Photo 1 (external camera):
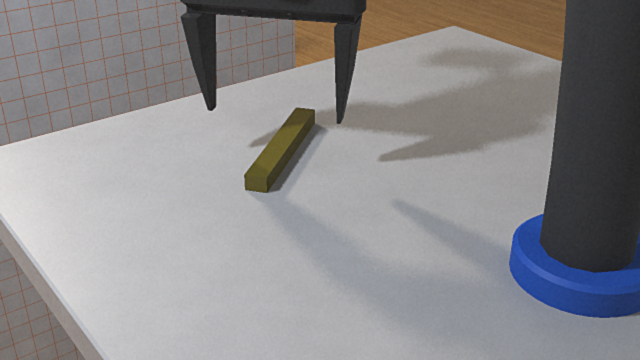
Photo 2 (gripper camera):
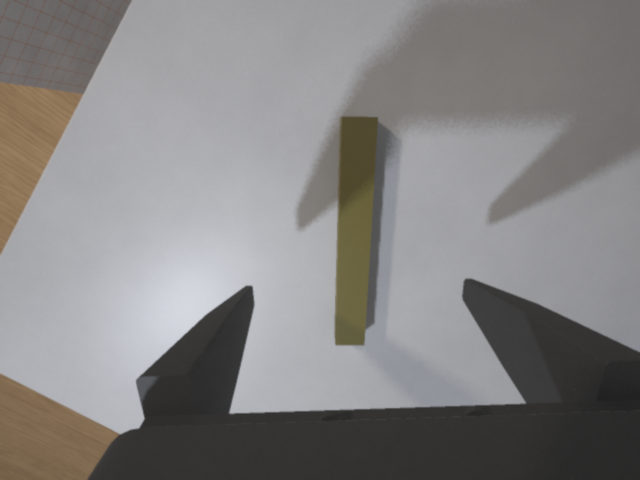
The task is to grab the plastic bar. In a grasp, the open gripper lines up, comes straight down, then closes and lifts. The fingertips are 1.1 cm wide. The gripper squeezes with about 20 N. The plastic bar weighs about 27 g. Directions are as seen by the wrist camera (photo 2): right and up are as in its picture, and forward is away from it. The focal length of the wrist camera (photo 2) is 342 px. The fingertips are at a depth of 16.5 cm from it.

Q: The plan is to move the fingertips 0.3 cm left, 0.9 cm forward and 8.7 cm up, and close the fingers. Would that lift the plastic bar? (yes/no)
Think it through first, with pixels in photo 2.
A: Open fingertips: [251, 121] and [450, 115]
Their height above the table: 0.6 cm
Way in: clear.
The fingers overlap it by 0.7 cm from their tips.
Width at the pads: 1.7 cm
Once gripped, the pads press on it head-on.
Weight: about 27 g
Center of mass: [353, 239], 6.3 cm horizontally from the middle of where it's gripped
The pads can hold that.
Answer: yes
